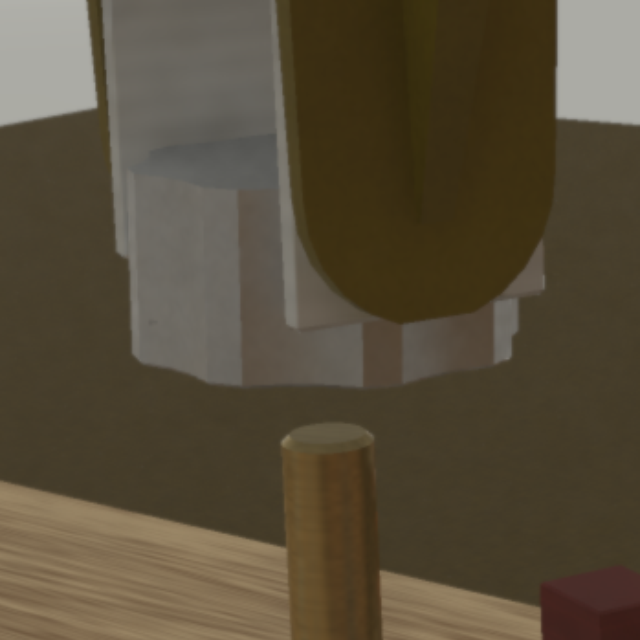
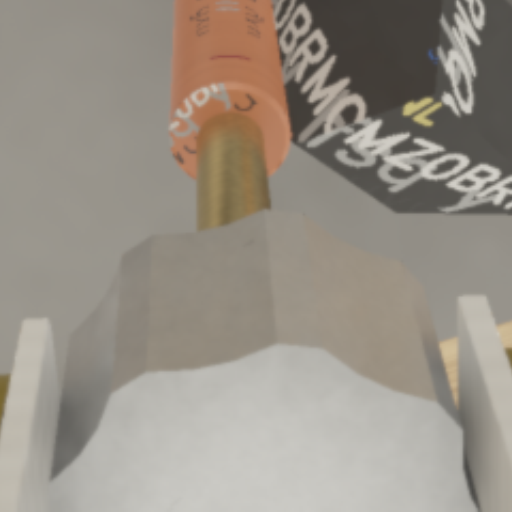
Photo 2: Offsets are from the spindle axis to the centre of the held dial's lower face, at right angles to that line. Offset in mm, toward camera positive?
-1 mm
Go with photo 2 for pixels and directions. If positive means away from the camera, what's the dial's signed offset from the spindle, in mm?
+1 mm
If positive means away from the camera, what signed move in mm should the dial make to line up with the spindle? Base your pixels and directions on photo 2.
-1 mm
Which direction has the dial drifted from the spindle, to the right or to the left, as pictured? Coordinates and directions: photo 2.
It has drifted to the right.
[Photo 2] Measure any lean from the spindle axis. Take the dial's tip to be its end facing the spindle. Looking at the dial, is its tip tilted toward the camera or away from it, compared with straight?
toward
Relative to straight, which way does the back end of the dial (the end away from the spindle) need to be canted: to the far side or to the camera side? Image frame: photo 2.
Camera side
